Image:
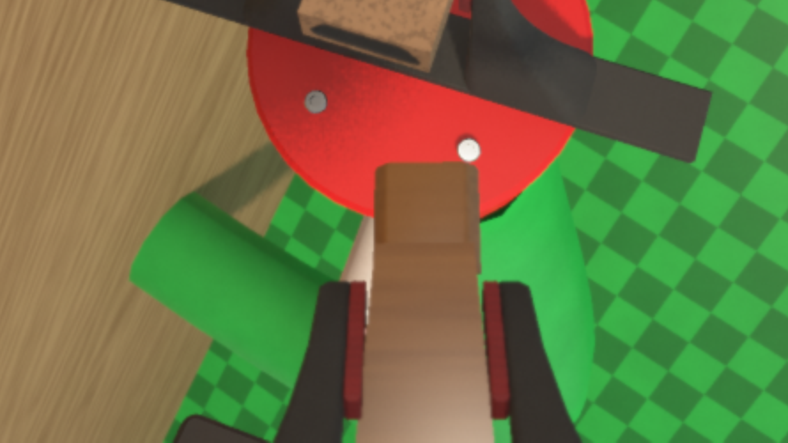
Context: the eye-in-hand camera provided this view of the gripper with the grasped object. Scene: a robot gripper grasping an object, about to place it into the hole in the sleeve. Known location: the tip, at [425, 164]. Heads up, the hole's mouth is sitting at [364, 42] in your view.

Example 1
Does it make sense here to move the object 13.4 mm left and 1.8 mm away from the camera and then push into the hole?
No. Swing the object's rear end 18.0 degrees left, pivoting on its tip. Roll it 3.7 degrees clockwise, as seen from its rear end. Then make that move, and guide it straight in.
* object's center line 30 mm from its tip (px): [427, 406]
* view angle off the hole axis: 71.0 degrees
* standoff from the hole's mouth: 14.0 mm
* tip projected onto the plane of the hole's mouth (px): [456, 70]
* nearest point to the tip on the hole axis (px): [330, 134]
